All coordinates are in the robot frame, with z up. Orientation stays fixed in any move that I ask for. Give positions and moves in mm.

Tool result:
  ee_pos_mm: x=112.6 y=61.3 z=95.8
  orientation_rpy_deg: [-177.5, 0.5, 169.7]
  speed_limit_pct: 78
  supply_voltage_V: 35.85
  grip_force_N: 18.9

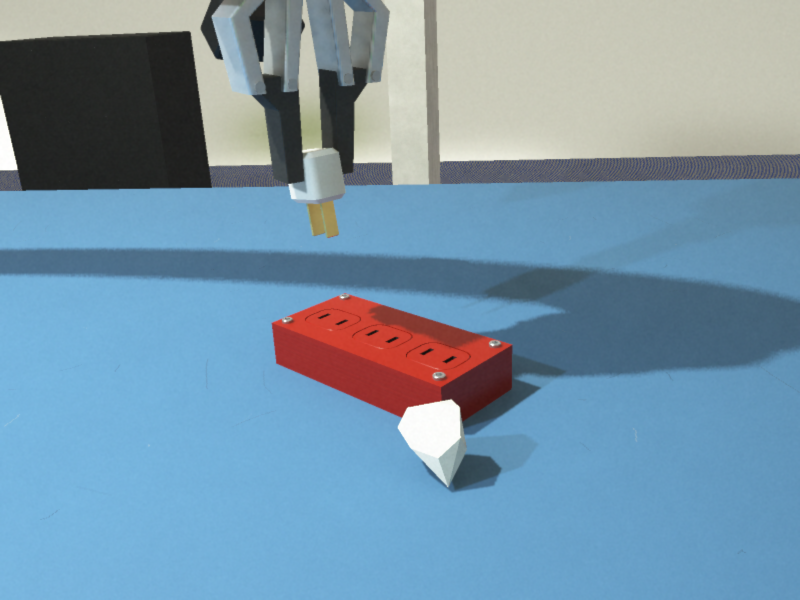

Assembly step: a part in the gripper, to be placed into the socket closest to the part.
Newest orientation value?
[-177.5, 0.5, 169.7]
